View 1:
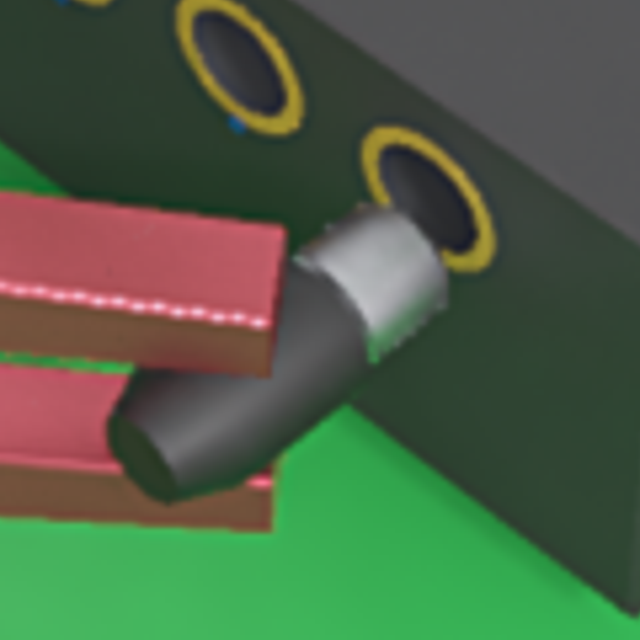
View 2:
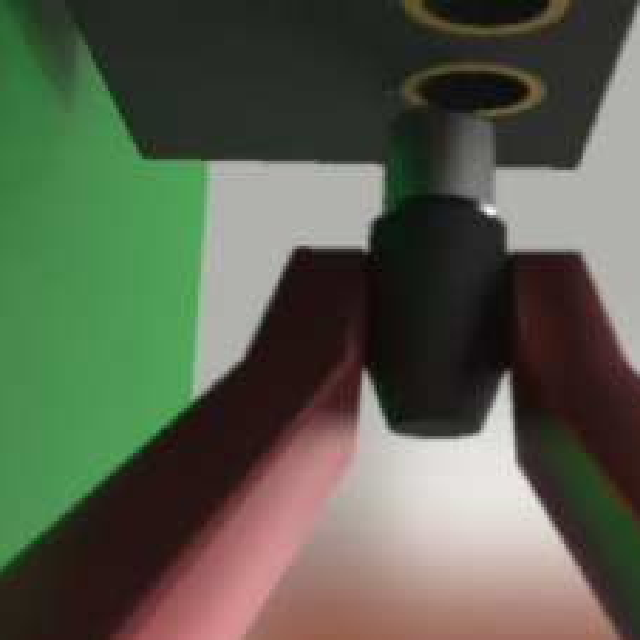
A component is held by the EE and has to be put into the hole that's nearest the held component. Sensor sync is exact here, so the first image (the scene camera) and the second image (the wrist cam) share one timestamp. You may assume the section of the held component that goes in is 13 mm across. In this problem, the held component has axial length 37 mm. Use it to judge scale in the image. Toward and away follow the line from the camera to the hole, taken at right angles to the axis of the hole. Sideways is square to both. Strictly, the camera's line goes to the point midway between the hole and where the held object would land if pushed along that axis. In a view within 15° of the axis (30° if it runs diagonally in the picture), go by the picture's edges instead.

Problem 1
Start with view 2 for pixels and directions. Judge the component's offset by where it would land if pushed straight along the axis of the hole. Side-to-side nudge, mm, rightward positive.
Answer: 4 mm
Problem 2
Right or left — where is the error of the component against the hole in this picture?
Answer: Left
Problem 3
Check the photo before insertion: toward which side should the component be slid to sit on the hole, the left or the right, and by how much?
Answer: The right, 4 mm
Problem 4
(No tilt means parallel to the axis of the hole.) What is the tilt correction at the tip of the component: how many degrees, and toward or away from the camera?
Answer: 2° toward the camera
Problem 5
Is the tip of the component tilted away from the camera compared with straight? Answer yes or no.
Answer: yes
